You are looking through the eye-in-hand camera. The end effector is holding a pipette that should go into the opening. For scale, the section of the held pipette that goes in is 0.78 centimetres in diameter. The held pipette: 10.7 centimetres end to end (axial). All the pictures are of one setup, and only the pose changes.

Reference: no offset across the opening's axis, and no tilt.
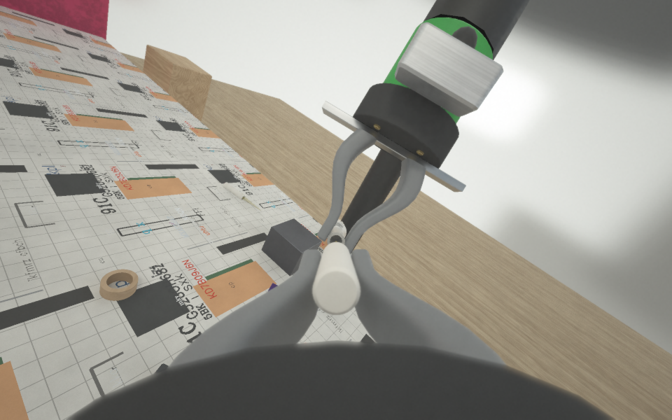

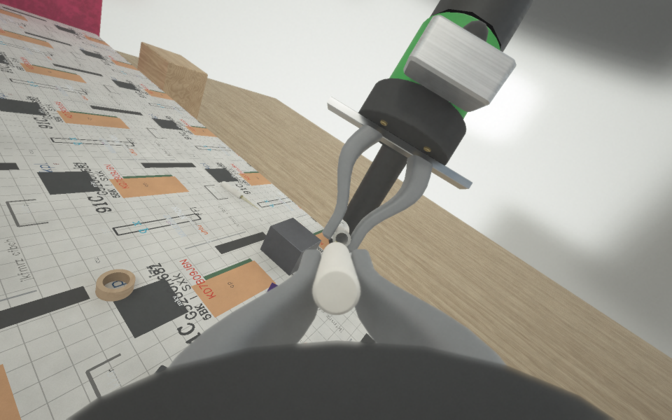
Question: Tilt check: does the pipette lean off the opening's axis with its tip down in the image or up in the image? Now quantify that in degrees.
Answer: 0°
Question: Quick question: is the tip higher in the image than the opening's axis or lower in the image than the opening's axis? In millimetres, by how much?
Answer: lower, 1.9 mm
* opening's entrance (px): (341, 239)
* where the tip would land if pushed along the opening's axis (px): (336, 241)
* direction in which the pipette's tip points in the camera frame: [0.00, 0.04, 1.00]

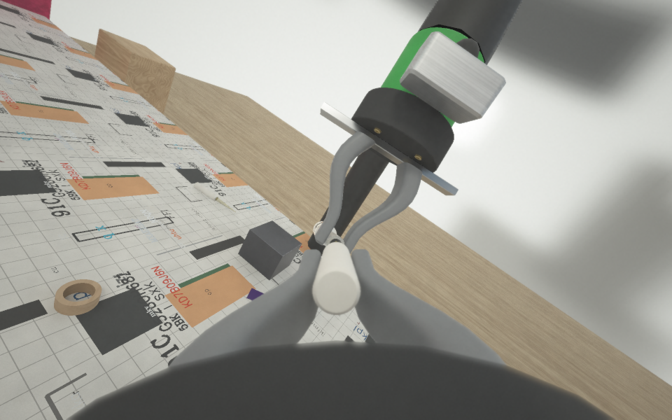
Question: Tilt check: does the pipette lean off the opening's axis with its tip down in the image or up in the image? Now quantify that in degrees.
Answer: 0°
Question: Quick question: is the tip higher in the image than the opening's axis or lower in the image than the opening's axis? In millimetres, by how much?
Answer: higher, 2.2 mm
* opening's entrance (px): (335, 244)
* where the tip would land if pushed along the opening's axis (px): (335, 241)
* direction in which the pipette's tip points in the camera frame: [0.00, 0.04, 1.00]

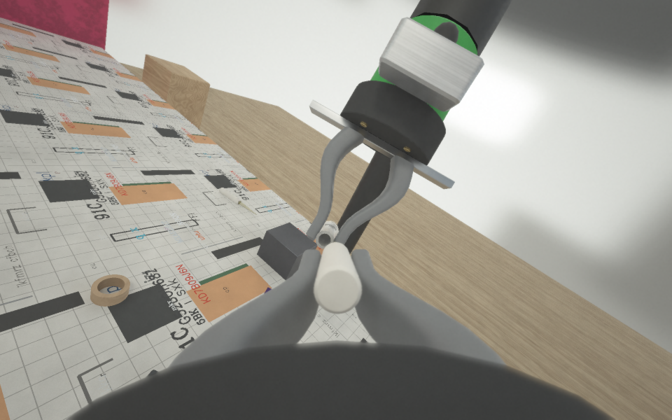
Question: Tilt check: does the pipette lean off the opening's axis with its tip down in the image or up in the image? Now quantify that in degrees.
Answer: up, 1°
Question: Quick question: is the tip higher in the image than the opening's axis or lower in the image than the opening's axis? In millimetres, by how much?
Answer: lower, 1.7 mm
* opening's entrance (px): (324, 239)
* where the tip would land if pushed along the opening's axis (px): (334, 242)
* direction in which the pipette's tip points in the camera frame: [-0.01, 0.04, 1.00]

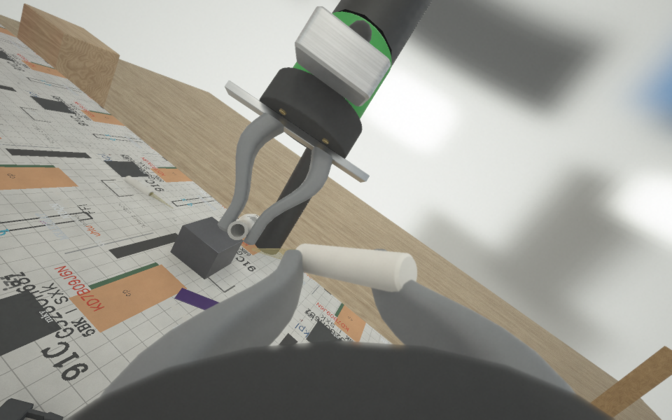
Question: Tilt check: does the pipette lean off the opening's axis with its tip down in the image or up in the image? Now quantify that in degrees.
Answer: down, 2°
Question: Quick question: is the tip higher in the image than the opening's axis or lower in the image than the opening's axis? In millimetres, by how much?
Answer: lower, 11.0 mm
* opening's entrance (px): (237, 230)
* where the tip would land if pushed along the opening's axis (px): (254, 247)
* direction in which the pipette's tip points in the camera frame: [-0.69, 0.06, 0.72]

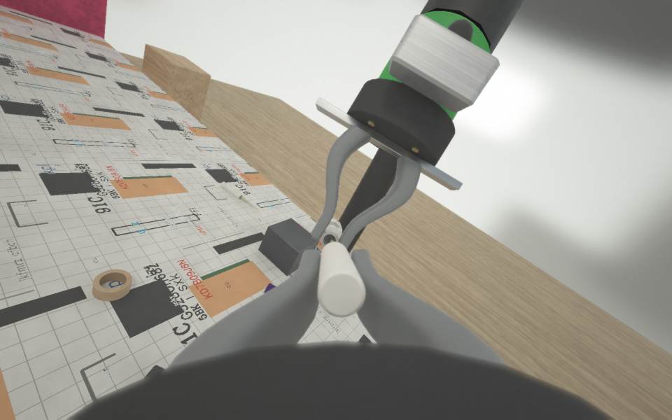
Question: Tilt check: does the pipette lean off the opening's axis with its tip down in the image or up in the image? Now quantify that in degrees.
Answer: up, 1°
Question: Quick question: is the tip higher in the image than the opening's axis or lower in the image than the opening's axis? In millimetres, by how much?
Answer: 0.0 mm
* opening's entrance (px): (329, 240)
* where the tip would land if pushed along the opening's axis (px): (331, 240)
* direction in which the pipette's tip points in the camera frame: [-0.04, 0.02, 1.00]

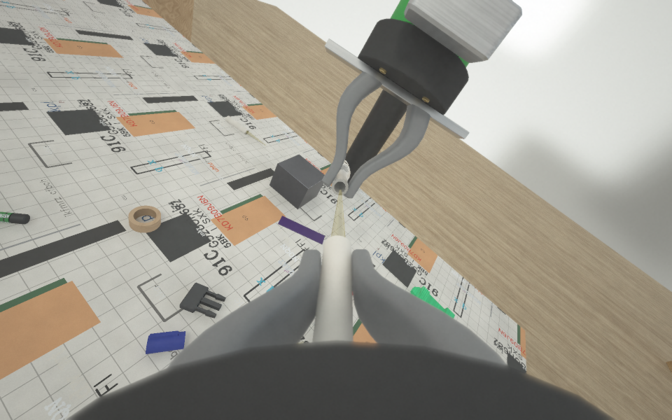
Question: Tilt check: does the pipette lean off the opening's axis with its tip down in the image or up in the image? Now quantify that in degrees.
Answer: up, 18°
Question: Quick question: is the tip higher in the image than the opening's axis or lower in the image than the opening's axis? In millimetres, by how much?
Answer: higher, 3.2 mm
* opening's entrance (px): (339, 187)
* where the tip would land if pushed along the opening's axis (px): (340, 183)
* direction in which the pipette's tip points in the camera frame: [0.04, -0.53, 0.85]

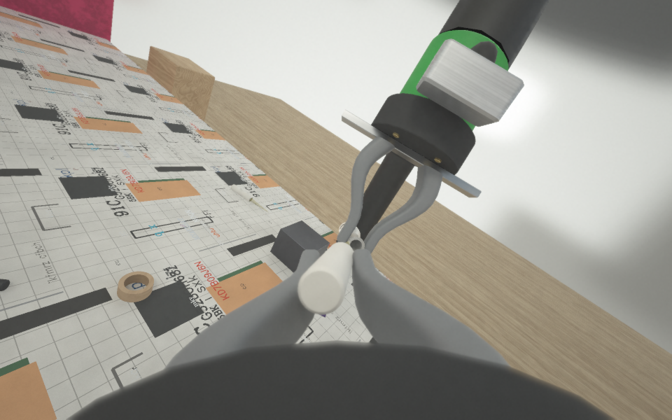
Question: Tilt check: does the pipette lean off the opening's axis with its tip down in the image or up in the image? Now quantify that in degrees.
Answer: 0°
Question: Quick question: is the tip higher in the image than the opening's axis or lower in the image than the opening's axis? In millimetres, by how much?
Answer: higher, 3.9 mm
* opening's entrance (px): (356, 245)
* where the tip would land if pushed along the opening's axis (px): (347, 240)
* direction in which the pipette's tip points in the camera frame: [0.12, 0.04, 0.99]
